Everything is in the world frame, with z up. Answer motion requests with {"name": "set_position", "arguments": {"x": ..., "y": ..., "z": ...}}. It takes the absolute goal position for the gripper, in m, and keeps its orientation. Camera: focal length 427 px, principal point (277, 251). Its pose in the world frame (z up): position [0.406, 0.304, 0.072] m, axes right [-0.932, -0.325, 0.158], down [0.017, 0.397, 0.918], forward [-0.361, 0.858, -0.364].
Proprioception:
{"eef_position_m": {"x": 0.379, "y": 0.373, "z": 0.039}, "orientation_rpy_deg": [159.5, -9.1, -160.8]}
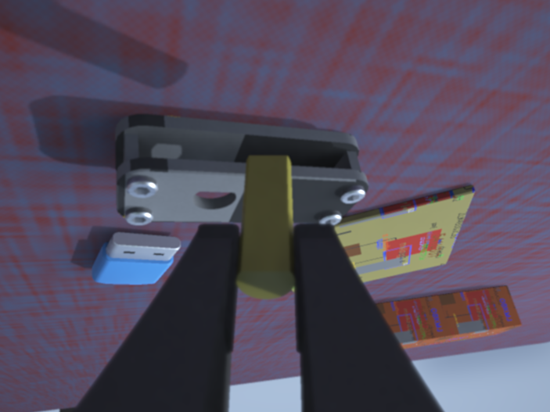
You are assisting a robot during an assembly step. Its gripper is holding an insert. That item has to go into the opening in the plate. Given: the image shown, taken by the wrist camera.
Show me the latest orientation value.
[159.5, -9.1, -160.8]
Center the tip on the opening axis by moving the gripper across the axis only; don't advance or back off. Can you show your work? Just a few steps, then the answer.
Now at {"x": 0.379, "y": 0.373, "z": 0.039}
Move by {"x": 0.008, "y": 0.021, "z": 0.000}
x: 0.379 + 0.008 = 0.387
y: 0.373 + 0.021 = 0.394
z: 0.039 + 0.000 = 0.039
=> {"name": "set_position", "arguments": {"x": 0.387, "y": 0.394, "z": 0.039}}
